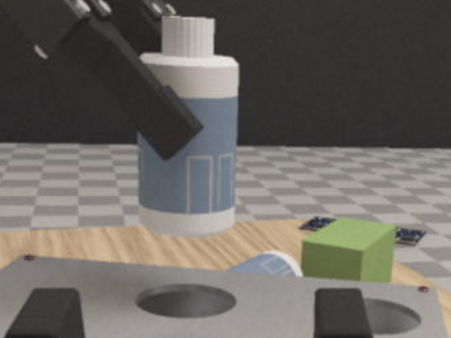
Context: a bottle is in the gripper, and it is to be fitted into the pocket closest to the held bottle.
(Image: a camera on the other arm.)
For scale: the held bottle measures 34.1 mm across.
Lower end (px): [186, 226]
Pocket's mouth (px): [186, 300]
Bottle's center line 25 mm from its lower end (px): [187, 156]
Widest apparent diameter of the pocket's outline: 101 px
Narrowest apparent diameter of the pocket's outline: 35 px
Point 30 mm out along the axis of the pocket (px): [186, 222]
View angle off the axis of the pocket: 70 degrees
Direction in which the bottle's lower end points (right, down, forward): [-0.05, 0.93, 0.37]
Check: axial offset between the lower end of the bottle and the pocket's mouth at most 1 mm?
No
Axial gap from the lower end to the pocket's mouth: 28.4 mm
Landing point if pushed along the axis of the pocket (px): [186, 300]
